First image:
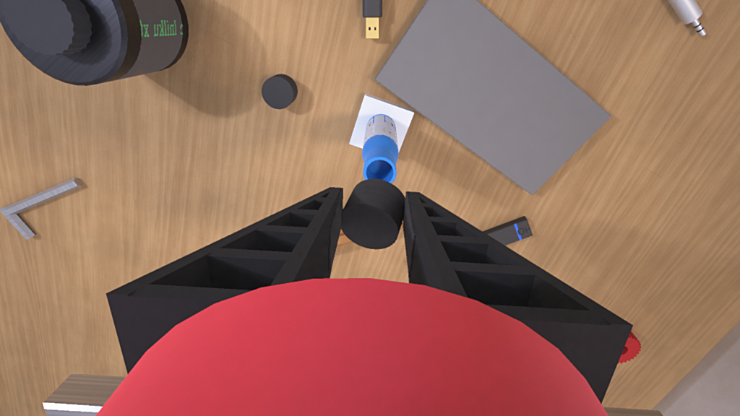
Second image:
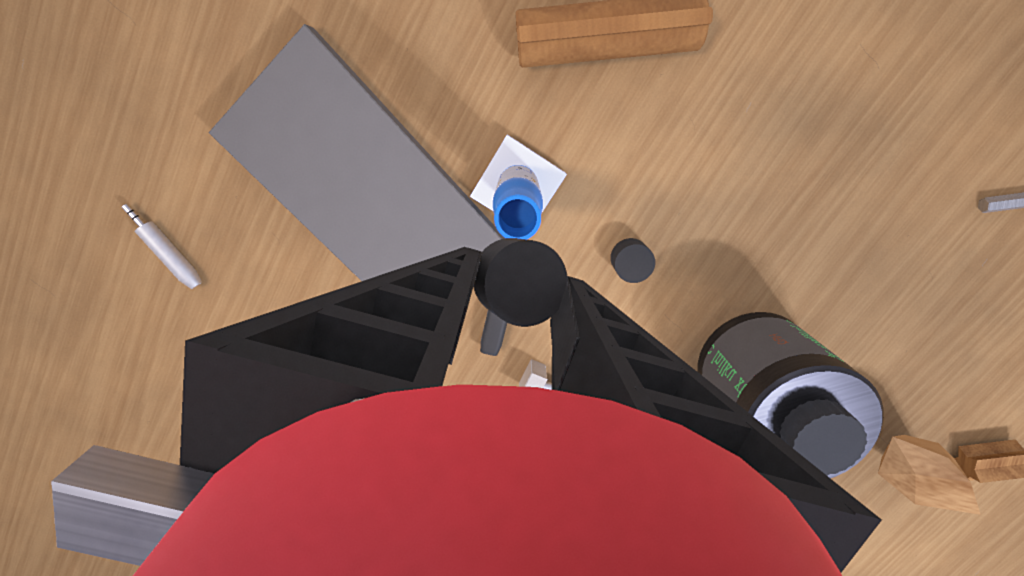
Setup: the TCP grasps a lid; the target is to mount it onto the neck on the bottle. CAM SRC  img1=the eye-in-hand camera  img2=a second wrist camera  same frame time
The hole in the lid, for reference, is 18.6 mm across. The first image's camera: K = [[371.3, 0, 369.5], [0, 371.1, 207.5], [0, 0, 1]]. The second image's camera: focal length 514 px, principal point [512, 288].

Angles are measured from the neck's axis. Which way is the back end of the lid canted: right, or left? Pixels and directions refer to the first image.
It's canted left.
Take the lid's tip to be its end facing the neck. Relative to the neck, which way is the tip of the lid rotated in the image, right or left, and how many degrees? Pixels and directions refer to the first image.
Right, 14 degrees
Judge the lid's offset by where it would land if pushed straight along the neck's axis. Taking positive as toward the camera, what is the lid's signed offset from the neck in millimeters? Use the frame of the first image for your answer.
+6.9 mm
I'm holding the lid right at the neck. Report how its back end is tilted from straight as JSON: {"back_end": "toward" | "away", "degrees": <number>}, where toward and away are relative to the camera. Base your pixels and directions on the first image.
{"back_end": "away", "degrees": 15}
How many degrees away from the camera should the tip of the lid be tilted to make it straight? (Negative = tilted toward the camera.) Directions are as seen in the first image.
15°
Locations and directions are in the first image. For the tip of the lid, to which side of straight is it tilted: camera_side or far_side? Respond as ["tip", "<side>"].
["tip", "camera_side"]
